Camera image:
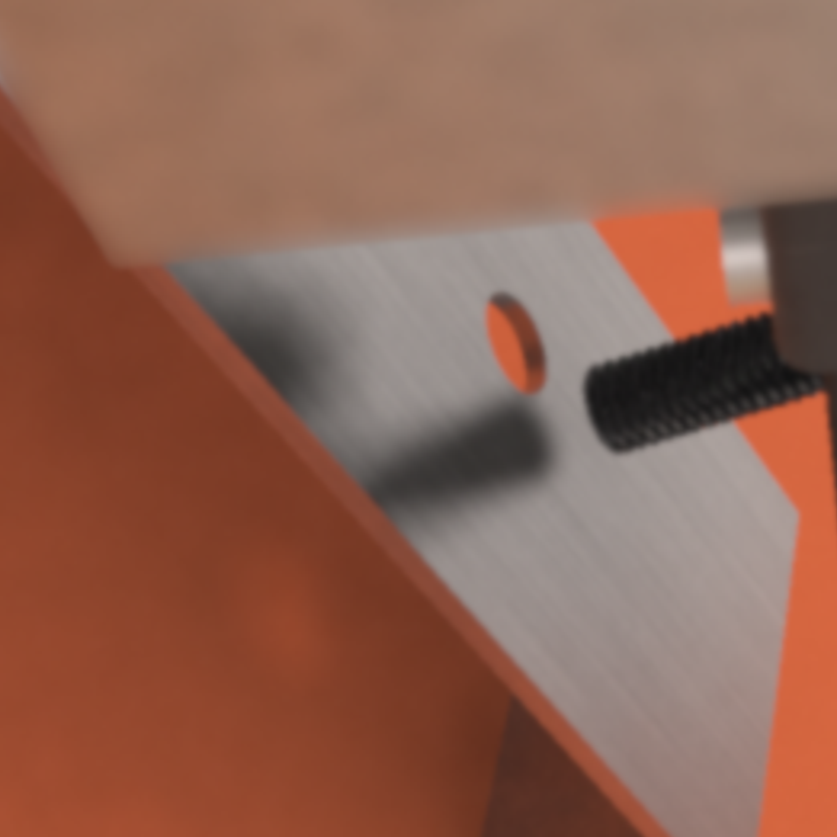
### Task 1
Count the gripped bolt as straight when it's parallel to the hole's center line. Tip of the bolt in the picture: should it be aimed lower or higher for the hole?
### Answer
lower

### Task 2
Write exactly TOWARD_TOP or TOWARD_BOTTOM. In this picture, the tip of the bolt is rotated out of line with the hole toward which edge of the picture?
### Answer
TOWARD_TOP

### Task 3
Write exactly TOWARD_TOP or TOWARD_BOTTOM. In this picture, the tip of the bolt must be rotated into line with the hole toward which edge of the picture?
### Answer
TOWARD_BOTTOM

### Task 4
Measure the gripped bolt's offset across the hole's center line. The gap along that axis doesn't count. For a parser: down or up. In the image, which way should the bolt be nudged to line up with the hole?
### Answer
up

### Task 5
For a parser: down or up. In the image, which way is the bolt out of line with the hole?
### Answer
down

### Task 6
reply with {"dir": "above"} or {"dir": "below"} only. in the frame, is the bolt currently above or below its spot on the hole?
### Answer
{"dir": "below"}

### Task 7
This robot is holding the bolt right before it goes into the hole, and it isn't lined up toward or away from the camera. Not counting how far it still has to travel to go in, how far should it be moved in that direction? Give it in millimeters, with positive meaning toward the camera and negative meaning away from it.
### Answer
+2.5 mm
